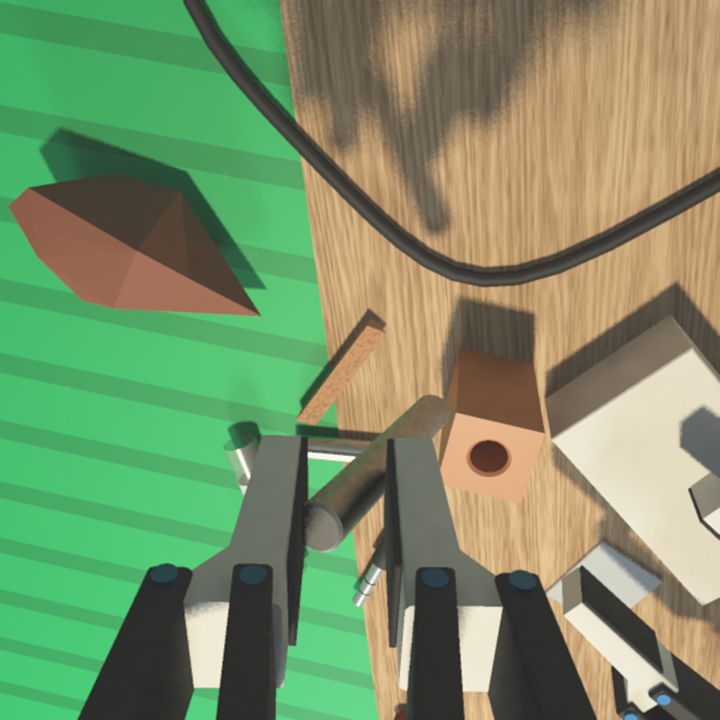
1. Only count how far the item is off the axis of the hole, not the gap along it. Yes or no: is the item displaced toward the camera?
Yes
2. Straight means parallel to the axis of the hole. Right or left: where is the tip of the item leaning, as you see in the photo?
right
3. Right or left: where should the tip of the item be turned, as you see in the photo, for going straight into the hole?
left
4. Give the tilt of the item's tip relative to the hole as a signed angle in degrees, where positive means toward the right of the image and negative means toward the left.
+13°
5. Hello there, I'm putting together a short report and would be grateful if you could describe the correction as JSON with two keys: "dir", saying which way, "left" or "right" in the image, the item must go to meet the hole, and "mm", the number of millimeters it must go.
{"dir": "right", "mm": 19.0}
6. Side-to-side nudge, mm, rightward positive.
19.0 mm
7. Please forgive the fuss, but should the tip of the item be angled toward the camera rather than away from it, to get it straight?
Yes
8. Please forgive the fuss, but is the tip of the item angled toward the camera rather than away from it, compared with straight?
No
